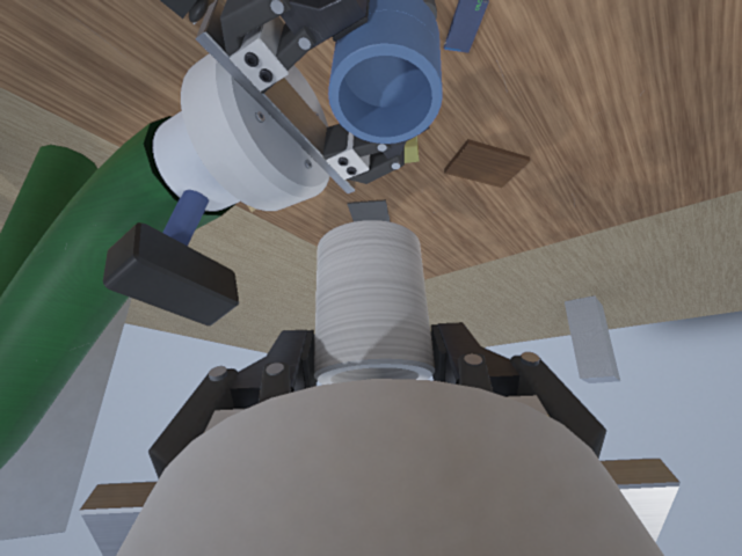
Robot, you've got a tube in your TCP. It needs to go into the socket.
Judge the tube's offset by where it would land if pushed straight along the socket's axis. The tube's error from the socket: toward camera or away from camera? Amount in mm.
Away from camera, 15 mm.

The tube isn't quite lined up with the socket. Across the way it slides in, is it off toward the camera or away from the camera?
away

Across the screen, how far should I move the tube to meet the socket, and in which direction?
3 mm to the right

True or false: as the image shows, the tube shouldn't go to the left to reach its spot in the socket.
True

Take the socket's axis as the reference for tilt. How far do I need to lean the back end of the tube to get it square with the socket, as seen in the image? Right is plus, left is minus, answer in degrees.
-5.2°

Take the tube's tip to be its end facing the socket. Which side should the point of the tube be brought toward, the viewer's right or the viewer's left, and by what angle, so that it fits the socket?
The viewer's right, 5.2°

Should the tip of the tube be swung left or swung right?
It should be swung right.
